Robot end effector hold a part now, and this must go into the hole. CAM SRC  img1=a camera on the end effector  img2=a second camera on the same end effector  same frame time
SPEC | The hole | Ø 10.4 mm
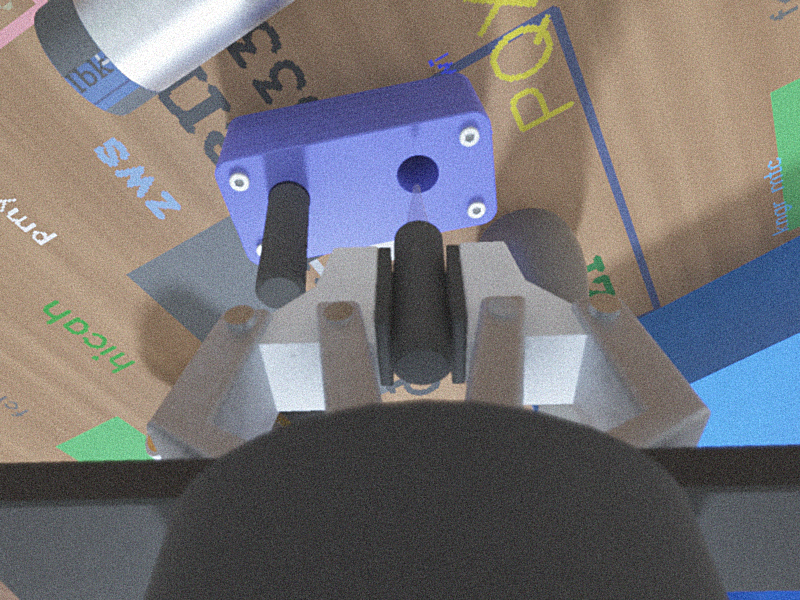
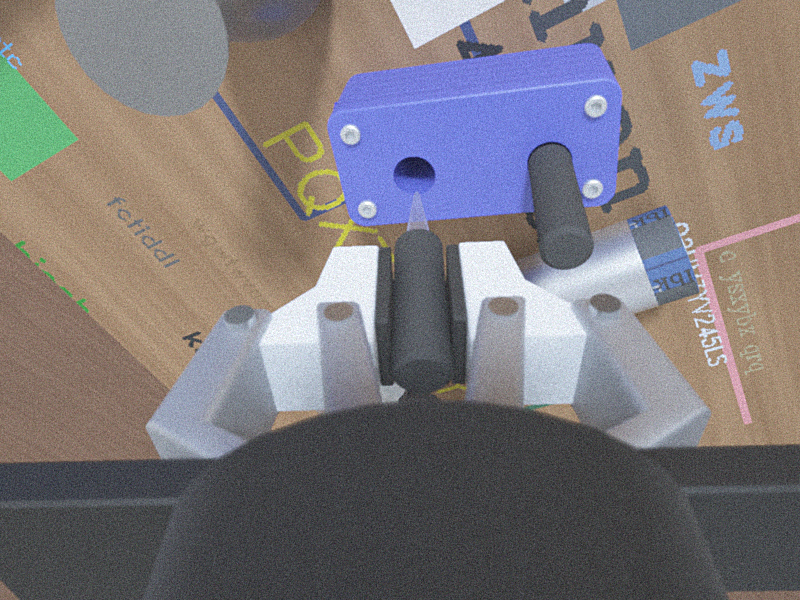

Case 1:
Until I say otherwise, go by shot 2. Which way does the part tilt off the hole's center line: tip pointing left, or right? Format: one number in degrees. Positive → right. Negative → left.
-6
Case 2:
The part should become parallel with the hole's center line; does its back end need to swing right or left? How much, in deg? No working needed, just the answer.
Left, 6°
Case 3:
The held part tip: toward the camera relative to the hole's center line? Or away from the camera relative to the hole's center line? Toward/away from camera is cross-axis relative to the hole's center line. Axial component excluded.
Away
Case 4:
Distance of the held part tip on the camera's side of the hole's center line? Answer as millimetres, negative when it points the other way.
-0.6
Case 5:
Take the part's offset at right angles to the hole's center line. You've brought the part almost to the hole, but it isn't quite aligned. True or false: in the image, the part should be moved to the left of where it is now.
True
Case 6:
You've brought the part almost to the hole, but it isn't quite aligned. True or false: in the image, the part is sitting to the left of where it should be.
False
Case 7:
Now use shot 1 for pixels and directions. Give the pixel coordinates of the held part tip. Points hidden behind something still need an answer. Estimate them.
[416, 186]
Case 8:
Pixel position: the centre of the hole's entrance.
[417, 174]
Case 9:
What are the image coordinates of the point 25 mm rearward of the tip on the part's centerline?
[418, 247]
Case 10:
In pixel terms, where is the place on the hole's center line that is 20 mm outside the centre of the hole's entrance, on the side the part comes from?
[428, 218]
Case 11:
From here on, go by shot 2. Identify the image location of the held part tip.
[416, 193]
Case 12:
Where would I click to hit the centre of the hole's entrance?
[414, 176]
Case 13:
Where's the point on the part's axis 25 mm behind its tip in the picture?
[418, 255]
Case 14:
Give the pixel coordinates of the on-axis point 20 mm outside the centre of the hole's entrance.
[406, 219]
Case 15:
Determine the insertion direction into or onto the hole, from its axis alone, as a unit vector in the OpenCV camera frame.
[0.11, -0.63, 0.77]
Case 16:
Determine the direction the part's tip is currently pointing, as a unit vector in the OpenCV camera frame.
[0.01, -0.64, 0.77]
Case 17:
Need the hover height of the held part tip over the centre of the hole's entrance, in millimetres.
7.2 mm
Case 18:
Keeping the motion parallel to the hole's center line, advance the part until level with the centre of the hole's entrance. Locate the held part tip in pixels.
[419, 179]
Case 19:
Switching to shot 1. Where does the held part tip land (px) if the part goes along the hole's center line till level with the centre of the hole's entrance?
[413, 171]
